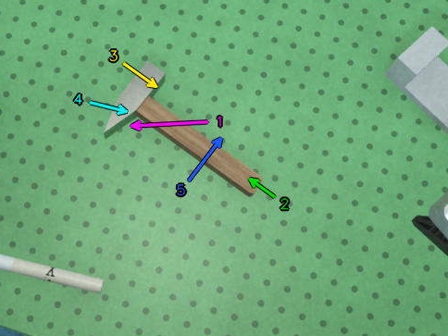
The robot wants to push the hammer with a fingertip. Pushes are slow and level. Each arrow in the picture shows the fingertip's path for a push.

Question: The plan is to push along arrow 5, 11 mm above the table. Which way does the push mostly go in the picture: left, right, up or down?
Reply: up

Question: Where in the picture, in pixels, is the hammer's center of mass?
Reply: (142, 101)

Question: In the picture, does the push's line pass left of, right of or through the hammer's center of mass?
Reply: Right of it

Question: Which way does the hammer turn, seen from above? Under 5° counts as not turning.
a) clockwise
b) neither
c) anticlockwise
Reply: c
